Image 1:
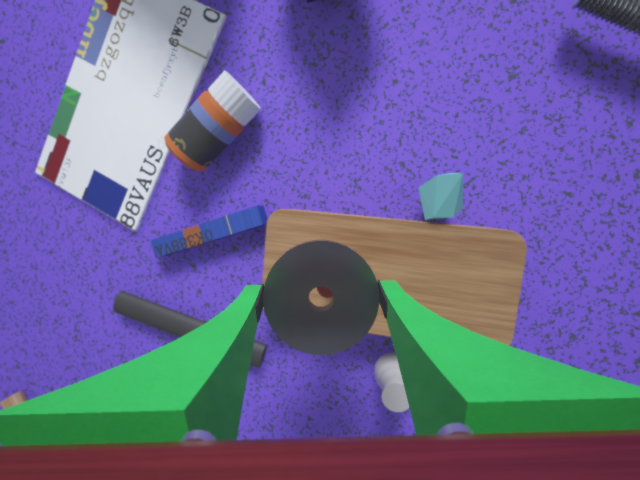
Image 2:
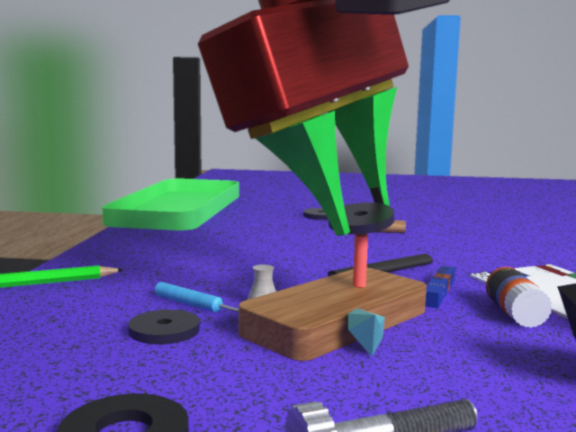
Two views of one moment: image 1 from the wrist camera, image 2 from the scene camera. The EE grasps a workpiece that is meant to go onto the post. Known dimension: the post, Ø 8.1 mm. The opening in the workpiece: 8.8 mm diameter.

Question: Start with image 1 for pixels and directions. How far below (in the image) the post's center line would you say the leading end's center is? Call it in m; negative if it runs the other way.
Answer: +0.0009
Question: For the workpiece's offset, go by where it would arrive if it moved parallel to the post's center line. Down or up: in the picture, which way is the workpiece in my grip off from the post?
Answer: down
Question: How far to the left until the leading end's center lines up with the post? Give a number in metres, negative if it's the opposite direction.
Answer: -0.0009
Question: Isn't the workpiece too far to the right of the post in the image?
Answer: No
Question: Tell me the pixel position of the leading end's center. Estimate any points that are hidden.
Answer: [320, 294]
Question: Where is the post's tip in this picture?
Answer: [326, 288]
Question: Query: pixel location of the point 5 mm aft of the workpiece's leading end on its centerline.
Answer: [321, 298]
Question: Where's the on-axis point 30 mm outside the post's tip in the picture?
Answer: [310, 310]
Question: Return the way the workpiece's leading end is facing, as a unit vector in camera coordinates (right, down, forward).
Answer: [0.01, -0.09, 1.00]
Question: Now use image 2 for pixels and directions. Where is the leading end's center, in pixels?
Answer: [361, 222]
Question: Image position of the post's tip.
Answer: [361, 234]
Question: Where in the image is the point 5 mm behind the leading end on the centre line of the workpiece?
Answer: [360, 214]
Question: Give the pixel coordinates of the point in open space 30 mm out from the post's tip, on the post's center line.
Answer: [363, 185]
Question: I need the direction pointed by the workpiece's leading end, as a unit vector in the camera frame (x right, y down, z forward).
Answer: [0.12, 0.94, 0.33]
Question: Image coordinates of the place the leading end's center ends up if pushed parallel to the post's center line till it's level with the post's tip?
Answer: [360, 233]
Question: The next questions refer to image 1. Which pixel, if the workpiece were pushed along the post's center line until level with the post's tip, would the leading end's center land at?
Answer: [324, 290]
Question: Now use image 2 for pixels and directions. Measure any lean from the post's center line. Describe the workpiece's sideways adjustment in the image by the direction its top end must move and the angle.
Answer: Right, 6.6°
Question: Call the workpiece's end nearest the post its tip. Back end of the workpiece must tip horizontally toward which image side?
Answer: Right
